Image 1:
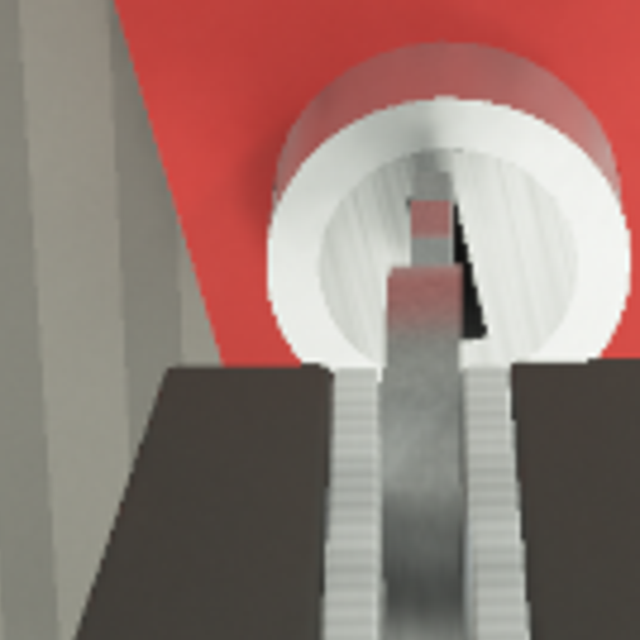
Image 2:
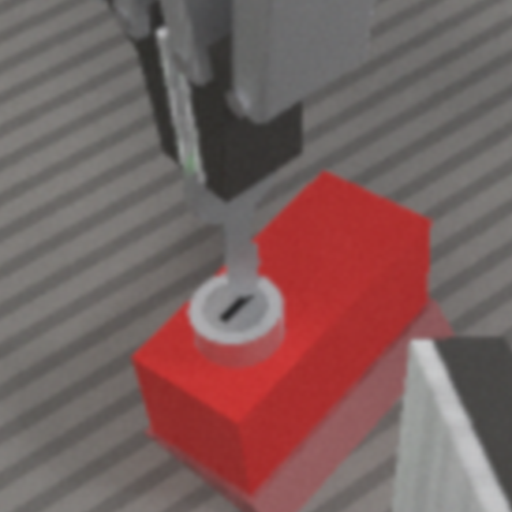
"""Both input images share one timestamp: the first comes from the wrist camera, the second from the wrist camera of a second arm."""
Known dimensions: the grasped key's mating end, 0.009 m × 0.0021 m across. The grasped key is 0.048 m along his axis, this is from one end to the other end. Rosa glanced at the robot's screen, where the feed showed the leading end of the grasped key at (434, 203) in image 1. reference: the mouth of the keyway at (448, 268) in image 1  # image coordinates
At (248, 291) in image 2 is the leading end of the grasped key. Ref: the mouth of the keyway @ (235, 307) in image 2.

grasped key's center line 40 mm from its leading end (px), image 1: (426, 573)
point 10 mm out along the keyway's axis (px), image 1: (450, 348)
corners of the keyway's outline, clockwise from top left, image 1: (406, 198), (453, 189), (489, 336), (442, 346)
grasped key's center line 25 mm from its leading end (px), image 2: (237, 210)
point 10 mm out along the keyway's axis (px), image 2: (230, 277)
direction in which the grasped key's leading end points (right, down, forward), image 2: [0.14, 0.62, 0.78]
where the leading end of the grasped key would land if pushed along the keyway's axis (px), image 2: (249, 294)
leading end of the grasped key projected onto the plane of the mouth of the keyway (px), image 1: (433, 195)

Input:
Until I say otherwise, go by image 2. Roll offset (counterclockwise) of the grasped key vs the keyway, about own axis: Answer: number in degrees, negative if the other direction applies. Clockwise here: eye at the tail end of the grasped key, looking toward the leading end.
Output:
-12

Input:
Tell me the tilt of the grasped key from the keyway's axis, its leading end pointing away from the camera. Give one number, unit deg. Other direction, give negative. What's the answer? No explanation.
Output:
-1

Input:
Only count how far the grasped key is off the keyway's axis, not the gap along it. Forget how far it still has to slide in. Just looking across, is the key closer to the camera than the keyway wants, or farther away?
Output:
farther away

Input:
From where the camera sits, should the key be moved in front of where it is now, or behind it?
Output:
in front

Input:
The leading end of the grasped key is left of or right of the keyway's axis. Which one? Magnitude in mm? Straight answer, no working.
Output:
right, 3.5 mm

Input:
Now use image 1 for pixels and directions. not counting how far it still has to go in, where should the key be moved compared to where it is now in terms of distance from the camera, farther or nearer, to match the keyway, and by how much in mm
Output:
farther, 4.6 mm

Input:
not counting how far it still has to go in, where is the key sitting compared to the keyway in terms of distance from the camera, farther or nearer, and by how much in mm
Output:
nearer, 4.6 mm
